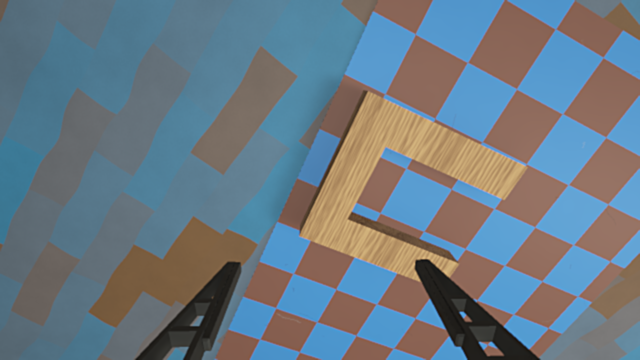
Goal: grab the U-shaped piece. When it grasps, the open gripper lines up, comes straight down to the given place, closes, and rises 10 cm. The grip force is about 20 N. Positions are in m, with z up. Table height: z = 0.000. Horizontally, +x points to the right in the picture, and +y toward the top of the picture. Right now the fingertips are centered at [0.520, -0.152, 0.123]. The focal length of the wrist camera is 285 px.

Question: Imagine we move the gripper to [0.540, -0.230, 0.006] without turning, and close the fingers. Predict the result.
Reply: A finger hits the U-shaped piece on the way in.

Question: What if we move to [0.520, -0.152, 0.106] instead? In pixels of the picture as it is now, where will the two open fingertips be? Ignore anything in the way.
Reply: [250, 243] and [402, 241]

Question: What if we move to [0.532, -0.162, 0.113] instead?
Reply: [276, 270] and [432, 267]
